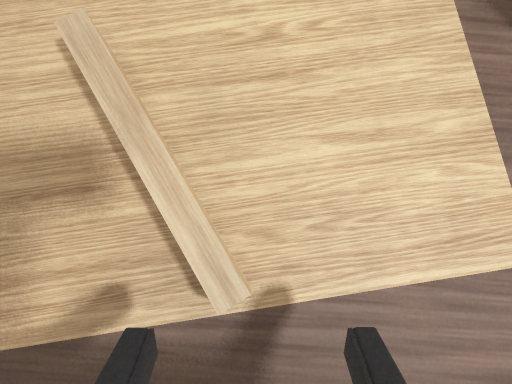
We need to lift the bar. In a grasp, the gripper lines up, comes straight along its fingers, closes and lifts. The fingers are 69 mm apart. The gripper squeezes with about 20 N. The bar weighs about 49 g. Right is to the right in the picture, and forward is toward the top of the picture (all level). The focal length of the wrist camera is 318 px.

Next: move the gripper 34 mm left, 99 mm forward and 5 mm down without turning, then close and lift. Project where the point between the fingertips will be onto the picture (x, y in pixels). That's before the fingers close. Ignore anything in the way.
[174, 95]

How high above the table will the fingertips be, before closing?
46 mm

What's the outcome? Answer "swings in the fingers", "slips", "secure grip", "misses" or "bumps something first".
misses

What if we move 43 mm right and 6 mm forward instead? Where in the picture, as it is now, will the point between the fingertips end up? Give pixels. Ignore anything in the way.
[366, 322]

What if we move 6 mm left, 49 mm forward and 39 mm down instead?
[239, 218]

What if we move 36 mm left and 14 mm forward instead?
[153, 300]

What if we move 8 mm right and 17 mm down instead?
[270, 329]
